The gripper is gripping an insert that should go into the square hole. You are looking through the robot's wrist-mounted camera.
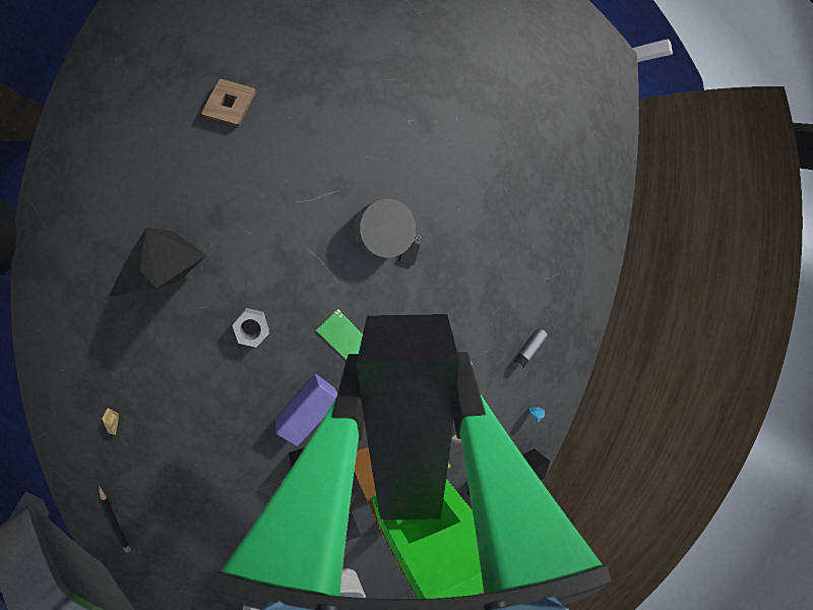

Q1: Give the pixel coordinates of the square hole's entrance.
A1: (423, 514)
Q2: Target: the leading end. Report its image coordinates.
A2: (410, 495)
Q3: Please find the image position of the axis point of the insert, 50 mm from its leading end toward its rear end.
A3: (409, 448)
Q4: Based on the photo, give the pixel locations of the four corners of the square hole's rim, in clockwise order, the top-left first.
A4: (387, 505), (435, 487), (460, 521), (409, 543)
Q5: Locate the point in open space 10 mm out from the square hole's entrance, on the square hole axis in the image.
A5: (422, 505)
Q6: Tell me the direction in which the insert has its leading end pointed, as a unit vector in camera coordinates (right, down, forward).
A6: [0.02, 0.89, 0.45]
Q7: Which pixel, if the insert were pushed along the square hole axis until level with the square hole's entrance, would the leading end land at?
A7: (412, 513)
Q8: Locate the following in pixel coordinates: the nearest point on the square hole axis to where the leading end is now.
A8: (421, 496)
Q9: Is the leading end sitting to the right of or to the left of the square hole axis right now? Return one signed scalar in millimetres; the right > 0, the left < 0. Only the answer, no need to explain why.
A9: -6.8
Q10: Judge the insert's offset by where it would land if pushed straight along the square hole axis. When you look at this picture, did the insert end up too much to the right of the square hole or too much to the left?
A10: left
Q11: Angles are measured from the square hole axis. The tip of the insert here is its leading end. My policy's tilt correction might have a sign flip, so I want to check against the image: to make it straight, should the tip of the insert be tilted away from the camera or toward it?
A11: The tip should be tilted toward the camera.
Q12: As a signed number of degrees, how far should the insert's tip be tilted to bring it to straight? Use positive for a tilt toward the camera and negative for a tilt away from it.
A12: +10°
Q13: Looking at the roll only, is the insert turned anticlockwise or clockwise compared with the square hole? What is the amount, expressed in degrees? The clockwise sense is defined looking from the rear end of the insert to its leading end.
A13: clockwise, 23°
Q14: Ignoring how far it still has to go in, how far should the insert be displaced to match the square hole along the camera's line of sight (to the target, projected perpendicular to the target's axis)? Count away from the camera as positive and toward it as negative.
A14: -1.7 mm
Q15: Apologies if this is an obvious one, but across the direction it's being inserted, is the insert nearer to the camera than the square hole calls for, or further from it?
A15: further
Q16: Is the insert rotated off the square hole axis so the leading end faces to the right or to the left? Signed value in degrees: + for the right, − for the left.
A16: -4
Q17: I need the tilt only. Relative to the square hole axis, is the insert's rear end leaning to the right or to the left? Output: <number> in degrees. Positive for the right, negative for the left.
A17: 4
